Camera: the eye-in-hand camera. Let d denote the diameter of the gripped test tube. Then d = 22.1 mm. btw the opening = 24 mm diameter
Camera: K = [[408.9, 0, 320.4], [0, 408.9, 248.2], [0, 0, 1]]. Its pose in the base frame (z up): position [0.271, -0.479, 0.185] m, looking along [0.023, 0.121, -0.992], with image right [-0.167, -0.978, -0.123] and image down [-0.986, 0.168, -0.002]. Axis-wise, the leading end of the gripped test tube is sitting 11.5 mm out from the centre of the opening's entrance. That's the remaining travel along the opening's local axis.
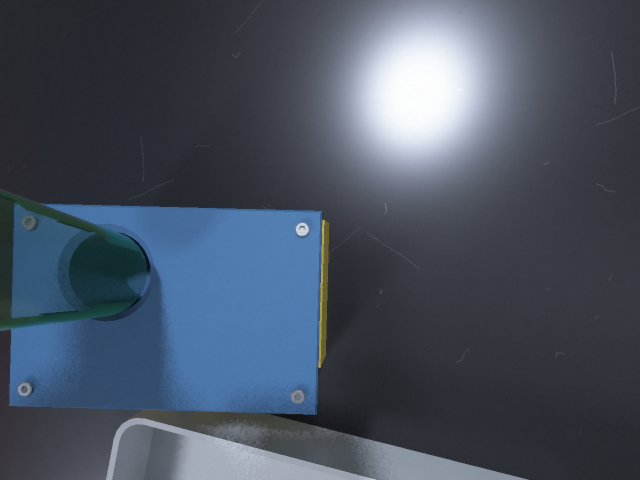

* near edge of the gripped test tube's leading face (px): [143, 269]
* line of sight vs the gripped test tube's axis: 22.4 degrees

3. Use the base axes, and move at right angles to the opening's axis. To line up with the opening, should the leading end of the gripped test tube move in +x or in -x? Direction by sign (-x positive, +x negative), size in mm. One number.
-0.5
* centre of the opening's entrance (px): [106, 272]
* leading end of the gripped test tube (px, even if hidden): [104, 273]

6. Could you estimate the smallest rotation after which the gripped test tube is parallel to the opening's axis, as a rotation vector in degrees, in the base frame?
[-7, -5, -1]

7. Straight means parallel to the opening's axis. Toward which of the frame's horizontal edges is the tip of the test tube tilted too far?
Toward the bottom edge
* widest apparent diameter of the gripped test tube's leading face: 81 px
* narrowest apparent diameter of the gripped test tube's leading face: 75 px

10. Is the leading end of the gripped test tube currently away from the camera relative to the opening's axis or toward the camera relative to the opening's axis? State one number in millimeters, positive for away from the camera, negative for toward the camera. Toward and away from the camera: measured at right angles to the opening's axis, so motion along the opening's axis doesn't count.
-5.6

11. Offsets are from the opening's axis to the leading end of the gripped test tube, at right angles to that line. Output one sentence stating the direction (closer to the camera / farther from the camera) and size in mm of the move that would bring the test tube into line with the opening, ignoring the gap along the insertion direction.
Move it 5.6 mm farther from the camera.
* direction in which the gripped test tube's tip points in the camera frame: [-0.10, 0.11, 0.99]

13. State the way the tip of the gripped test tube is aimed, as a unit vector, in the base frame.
[-0.07, 0.23, -0.97]

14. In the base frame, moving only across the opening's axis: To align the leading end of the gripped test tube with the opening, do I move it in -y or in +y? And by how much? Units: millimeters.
+y, 5.6 mm

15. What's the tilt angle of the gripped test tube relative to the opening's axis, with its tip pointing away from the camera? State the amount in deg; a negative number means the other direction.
6.6
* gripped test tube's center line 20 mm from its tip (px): [63, 268]
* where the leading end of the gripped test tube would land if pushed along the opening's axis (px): [125, 270]
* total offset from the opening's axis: 5.6 mm
